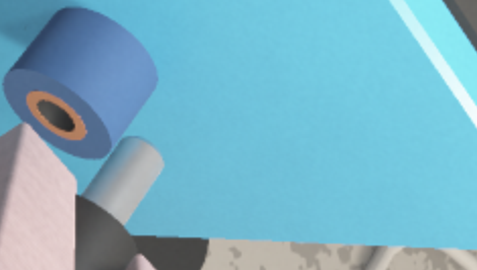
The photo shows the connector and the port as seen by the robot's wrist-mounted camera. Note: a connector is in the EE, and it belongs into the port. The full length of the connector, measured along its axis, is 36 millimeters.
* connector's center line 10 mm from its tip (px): [96, 218]
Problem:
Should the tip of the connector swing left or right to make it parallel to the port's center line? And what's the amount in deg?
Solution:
0°
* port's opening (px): [56, 115]
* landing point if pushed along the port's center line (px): [185, 91]
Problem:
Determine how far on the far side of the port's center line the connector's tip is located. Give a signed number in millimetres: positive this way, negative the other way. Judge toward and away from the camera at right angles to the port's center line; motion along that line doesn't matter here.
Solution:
-25
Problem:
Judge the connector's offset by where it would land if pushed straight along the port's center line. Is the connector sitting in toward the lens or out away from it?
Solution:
in
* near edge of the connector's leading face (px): [151, 142]
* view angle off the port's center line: 64°
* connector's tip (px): [145, 148]
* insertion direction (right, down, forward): [0.56, -0.72, 0.42]
